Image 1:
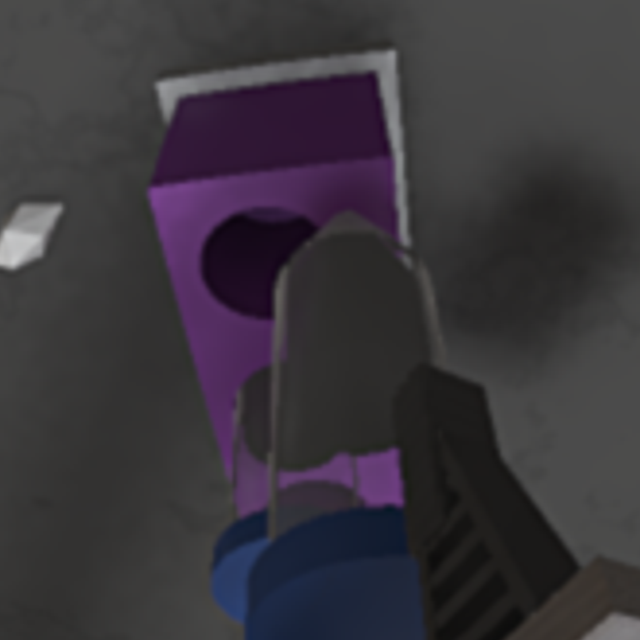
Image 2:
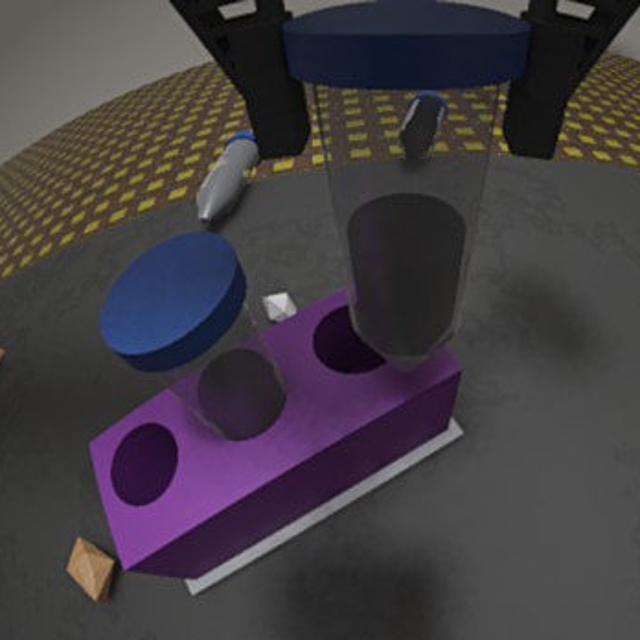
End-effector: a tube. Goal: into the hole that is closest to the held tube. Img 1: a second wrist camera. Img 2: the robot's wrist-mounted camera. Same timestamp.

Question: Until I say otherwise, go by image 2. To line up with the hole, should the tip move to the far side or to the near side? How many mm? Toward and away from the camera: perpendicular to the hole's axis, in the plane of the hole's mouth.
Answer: 13.0 mm to the far side
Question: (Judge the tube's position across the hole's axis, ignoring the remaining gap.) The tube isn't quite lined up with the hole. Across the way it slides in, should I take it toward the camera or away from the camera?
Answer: away
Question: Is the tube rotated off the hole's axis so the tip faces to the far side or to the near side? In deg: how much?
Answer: 0°
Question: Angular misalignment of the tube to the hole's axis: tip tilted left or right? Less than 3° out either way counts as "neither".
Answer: neither
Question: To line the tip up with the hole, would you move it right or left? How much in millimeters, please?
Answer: 15.5 mm left
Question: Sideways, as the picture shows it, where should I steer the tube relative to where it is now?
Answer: Further left
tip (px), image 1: (348, 226)
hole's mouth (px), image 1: (266, 265)
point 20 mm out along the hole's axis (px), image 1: (263, 320)
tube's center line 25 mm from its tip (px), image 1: (353, 295)
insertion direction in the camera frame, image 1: [-0.07, -0.72, 0.69]
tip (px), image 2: (406, 362)
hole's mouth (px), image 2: (355, 336)
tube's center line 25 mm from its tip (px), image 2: (406, 312)
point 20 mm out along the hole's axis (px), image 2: (348, 297)
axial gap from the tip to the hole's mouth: 1.3 mm
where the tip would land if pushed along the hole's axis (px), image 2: (406, 364)
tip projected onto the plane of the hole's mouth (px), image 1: (347, 223)
